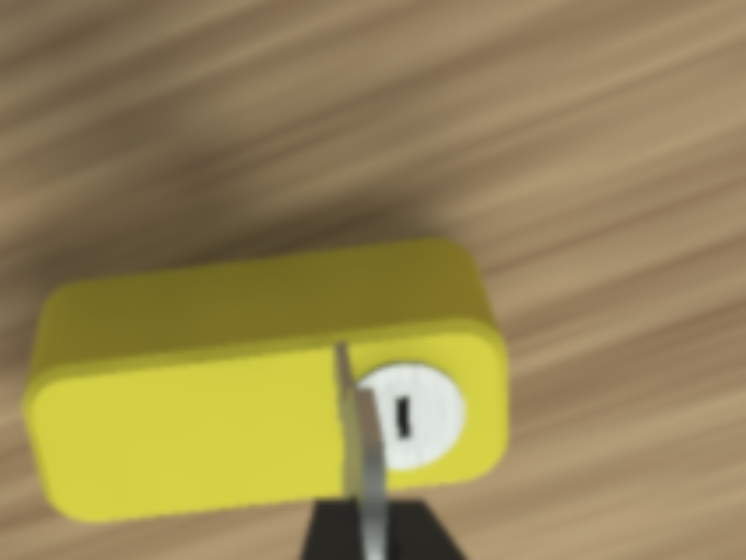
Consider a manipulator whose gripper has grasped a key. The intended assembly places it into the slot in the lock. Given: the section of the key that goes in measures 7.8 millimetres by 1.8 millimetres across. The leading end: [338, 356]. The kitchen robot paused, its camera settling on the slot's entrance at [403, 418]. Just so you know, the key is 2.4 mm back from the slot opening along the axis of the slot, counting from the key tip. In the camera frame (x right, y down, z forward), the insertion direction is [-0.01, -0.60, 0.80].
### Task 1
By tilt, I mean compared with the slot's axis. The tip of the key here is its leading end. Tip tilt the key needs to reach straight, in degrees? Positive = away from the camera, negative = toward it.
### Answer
-2°
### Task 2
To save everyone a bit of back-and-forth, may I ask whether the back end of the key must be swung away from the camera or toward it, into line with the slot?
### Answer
Away
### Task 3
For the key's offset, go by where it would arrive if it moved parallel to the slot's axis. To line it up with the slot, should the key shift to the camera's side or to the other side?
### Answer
the other side
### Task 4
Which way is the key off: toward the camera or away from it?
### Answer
Toward the camera, 15 mm.
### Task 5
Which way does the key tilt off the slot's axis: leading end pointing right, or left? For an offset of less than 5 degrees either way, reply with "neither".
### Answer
neither
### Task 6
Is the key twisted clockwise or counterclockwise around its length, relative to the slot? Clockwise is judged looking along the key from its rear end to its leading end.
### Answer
clockwise
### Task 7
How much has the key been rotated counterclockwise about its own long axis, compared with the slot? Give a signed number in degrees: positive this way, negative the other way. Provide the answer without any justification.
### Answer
-7
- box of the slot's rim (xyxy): [394, 395, 411, 440]
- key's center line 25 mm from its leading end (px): [352, 440]
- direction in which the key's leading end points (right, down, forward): [-0.01, -0.57, 0.82]
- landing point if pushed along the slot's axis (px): [337, 348]
